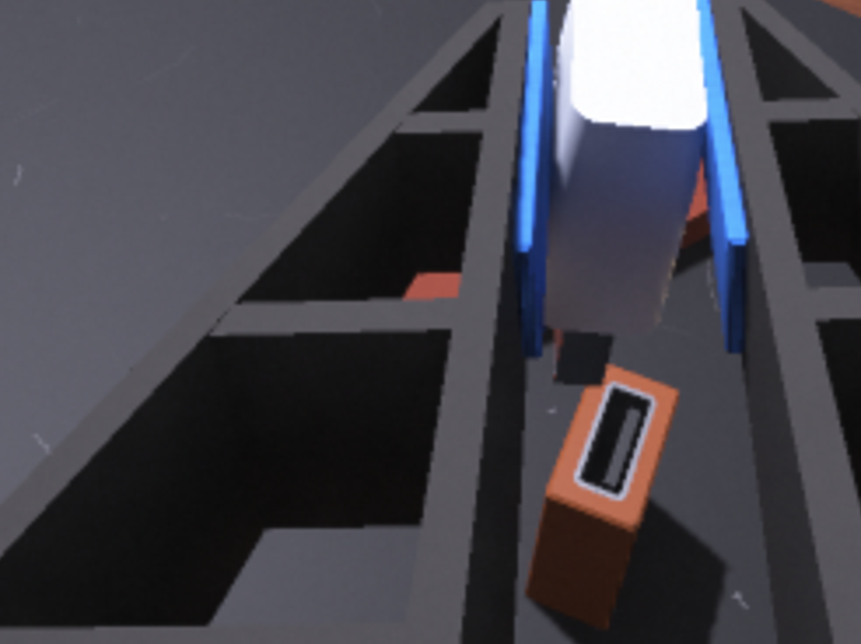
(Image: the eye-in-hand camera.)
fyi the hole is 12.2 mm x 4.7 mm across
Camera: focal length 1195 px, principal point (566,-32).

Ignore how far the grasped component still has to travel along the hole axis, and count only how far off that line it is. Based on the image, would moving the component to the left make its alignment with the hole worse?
Yes

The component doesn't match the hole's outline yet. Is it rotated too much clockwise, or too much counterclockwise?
It's rotated too much counterclockwise.

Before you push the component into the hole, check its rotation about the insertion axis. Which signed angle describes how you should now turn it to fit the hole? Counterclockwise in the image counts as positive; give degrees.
-18.0°

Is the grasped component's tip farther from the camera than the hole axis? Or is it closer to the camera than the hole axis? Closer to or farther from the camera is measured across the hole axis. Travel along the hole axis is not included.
closer

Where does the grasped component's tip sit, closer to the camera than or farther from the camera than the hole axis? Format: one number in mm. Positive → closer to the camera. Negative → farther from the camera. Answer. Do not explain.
+7
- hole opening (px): (616,439)
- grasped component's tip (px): (578,328)
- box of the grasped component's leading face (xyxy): [552, 273, 602, 389]
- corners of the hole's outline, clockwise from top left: (612,386), (651,400), (620,496), (578,480)
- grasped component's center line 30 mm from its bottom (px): (626,97)
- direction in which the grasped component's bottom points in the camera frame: [-0.12, 0.78, 0.62]
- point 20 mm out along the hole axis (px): (644,332)
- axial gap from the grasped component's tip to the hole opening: 28 mm
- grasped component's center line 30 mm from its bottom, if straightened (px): (626,97)
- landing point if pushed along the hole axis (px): (546,481)
